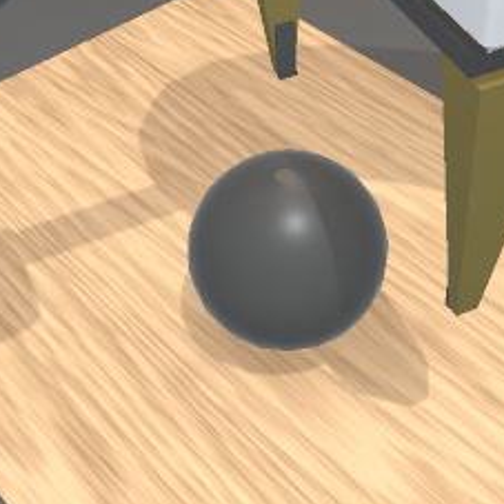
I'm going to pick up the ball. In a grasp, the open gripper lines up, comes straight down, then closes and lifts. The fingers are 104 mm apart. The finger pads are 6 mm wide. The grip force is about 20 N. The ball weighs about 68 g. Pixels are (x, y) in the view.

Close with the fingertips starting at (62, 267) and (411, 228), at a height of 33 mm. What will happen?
It's held firmly, and lifts cleanly.
